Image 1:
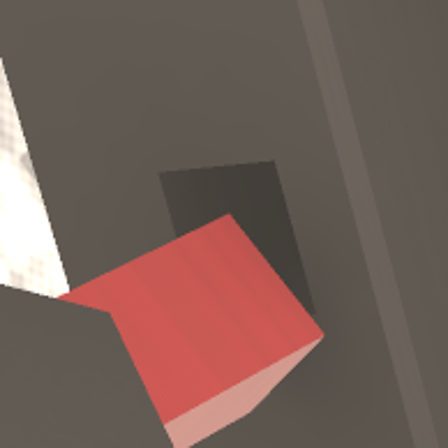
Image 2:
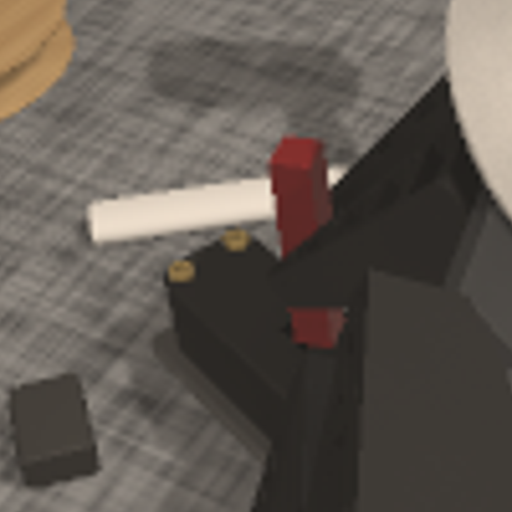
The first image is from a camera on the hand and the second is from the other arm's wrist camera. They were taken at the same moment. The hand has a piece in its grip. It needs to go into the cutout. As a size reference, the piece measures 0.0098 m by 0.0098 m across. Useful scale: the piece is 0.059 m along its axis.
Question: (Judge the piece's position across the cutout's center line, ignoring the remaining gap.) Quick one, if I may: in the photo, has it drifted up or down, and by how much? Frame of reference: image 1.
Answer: Down, 4.3 mm
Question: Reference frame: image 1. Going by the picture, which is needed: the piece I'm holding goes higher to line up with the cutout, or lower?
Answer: higher
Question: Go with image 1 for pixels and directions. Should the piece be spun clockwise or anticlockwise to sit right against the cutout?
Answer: clockwise
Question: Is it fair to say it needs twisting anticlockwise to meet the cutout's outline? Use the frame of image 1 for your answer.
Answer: No
